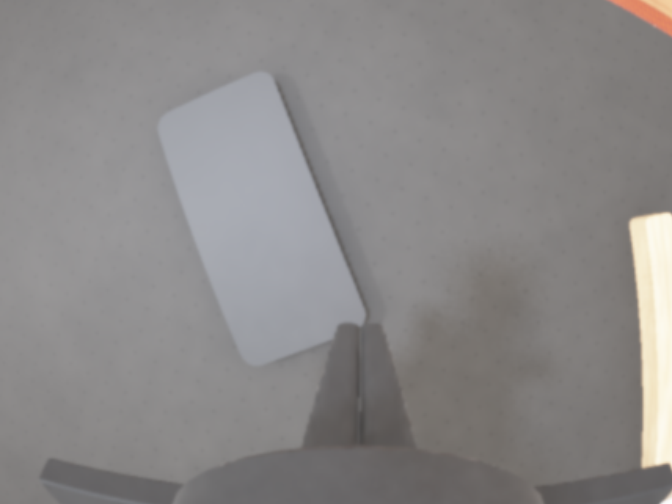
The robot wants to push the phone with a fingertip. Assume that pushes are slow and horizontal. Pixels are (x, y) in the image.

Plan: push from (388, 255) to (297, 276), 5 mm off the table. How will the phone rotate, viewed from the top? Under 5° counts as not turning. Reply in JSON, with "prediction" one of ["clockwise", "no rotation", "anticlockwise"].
{"prediction": "clockwise"}

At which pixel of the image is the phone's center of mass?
(256, 217)
